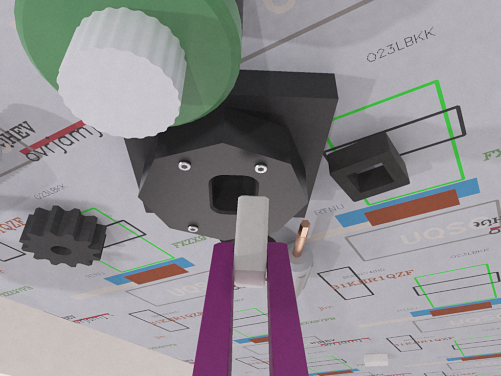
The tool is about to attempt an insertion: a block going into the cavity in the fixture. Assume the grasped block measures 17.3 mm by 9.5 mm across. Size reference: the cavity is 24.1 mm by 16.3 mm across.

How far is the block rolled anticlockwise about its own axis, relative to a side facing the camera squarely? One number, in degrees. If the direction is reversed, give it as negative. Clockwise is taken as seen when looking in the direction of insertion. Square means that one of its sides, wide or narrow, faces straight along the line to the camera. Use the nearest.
+1
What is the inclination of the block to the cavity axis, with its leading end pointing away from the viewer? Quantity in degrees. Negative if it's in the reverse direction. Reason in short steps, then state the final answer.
If it were straight, the block would be seen about 57° from end-on
It's seen about 65° from end-on
Its back end leans 65 - 57 = 8° away from the viewer, so its leading end points toward the viewer
Answer: -8
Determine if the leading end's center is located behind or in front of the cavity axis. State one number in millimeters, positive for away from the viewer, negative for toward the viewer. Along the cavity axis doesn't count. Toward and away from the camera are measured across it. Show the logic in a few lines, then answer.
Leading end at (253, 207), cavity at (233, 196)
Gap along the axis ≈ 14.4 mm
Pushed straight in, it lands at (253, 171)
Its miss has a component of 24.8 px toward the viewer
Scale that way ≈ 1.63 px/mm
Offset = 24.8 / 1.63 = 15.2 mm
Answer: -15.2
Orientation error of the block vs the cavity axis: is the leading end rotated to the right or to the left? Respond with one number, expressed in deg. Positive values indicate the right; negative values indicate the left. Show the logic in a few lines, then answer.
Leading end at (253, 207)
20 mm back along its center line: (250, 266)
If it were straight, that would be at (253, 263)
The difference has a component of 2.8 px to the left
At about 3.33 px/mm, that's 2.8 / 3.33 = 0.8 mm
Its back end leans asin(0.8 / 20) = 2° that way, so its leading end points to the right
Answer: +2
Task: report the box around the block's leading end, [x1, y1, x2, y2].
[240, 195, 267, 217]
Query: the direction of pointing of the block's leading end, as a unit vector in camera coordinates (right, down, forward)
[0.06, -0.88, 0.46]
